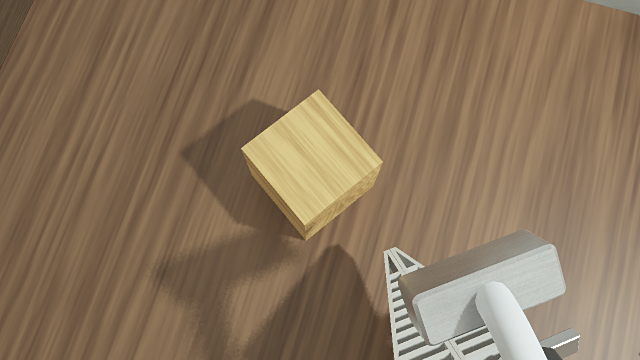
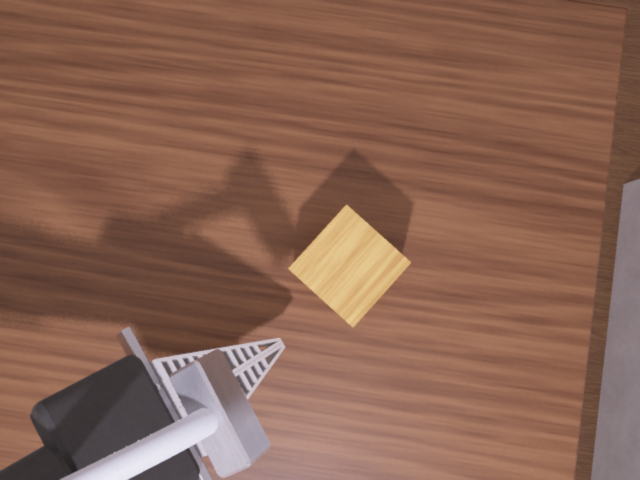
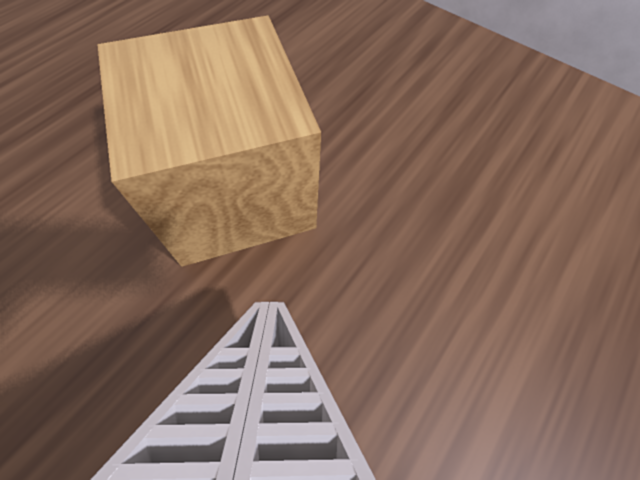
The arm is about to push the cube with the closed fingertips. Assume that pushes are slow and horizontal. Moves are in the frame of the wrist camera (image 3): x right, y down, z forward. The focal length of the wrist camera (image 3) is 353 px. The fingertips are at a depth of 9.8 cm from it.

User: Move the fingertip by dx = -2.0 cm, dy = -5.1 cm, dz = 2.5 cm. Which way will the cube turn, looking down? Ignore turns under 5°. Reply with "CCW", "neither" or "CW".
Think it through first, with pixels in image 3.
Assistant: The push goes from (270, 322) to (223, 158).
In image 3, it goes mostly up.
The center of mass is at (222, 149). Projected to the push's height, it's at (216, 130).
The push's line passes through the center of mass.
Pushing up, through the center of mass, slides it with almost no turn.
Answer: neither
